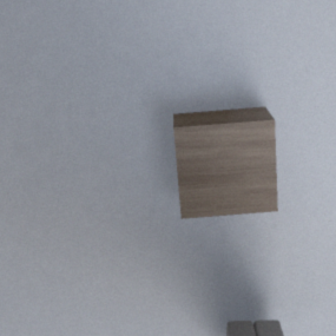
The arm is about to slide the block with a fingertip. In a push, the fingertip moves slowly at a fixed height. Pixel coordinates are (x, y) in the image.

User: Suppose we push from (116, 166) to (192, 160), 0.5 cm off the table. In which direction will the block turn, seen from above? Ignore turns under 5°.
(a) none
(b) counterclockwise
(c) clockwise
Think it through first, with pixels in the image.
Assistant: In the image, it goes mostly right.
The center of mass is at (224, 161).
The push's line passes through the center of mass.
Pushing right, through the center of mass, slides it with almost no turn.
Answer: a
